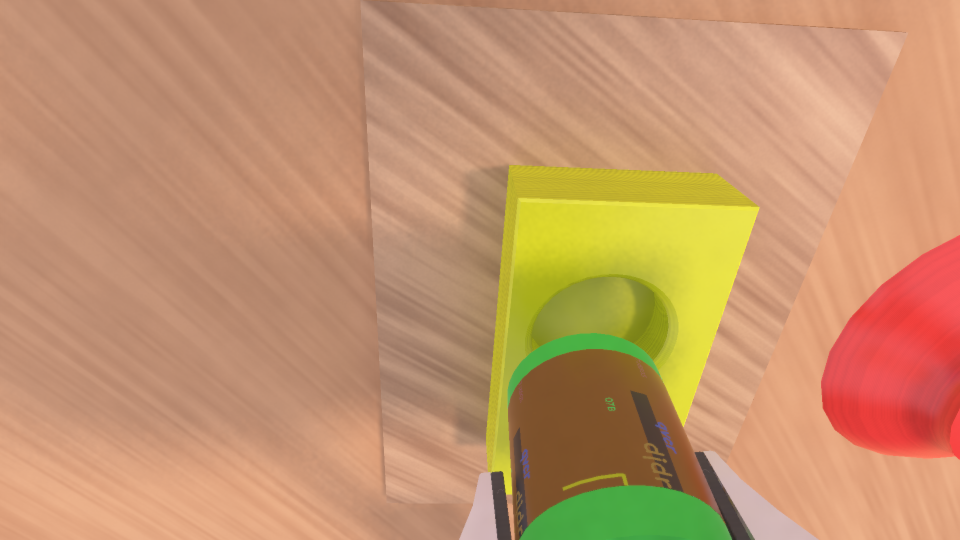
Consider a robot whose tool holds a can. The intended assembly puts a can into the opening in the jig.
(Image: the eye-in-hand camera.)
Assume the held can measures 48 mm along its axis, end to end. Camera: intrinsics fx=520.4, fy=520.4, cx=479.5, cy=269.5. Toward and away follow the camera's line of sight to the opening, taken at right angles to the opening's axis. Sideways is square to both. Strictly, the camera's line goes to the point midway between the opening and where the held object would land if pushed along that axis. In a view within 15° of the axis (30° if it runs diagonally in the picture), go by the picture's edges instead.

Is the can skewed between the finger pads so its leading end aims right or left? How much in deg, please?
Right, 4°
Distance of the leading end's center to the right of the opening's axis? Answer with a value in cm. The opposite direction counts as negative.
-0.8
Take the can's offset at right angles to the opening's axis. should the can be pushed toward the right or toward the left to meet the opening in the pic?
toward the right
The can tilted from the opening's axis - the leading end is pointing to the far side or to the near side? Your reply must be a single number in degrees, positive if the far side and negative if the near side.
1
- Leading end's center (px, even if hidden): [581, 388]
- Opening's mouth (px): [601, 340]
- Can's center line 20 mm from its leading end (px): [598, 460]
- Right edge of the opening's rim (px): [669, 319]
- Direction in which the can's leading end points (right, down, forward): [0.01, -0.50, 0.87]
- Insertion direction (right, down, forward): [-0.04, -0.50, 0.87]
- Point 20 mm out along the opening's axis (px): [623, 396]
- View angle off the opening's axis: 40°
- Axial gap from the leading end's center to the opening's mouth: 1.7 cm
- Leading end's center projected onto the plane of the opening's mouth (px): [568, 342]
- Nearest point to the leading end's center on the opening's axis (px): [618, 385]
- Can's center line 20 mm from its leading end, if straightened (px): [603, 460]
